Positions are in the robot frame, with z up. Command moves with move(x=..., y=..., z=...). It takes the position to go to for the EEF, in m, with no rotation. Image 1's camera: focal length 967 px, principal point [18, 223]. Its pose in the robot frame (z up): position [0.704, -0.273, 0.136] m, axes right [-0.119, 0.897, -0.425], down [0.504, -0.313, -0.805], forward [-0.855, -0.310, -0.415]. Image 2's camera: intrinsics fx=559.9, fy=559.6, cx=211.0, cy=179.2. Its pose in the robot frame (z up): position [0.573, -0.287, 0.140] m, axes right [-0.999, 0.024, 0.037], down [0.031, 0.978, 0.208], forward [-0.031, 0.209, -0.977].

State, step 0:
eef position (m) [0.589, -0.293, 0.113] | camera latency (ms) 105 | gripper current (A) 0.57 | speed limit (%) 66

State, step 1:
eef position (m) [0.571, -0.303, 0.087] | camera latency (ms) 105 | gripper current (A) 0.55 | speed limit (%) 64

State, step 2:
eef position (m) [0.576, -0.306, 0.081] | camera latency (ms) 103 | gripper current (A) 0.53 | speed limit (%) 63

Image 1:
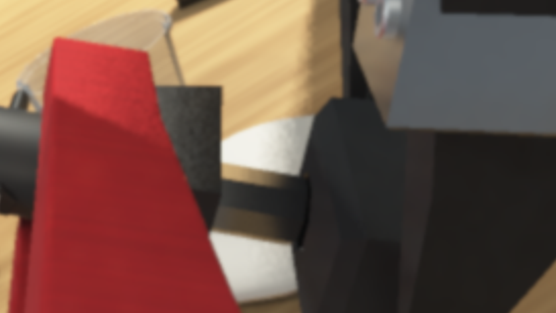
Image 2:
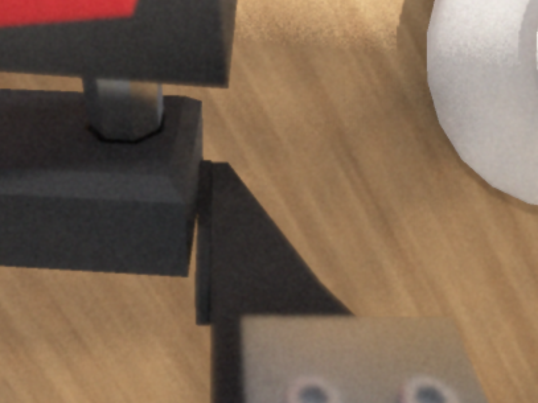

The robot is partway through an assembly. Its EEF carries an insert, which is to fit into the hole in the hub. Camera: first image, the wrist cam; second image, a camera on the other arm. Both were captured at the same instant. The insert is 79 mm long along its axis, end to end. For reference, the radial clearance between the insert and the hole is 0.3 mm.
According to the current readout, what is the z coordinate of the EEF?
0.081
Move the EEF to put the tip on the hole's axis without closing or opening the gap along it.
move(x=0.576, y=-0.306, z=0.081)
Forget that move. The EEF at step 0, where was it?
[0.589, -0.293, 0.113]
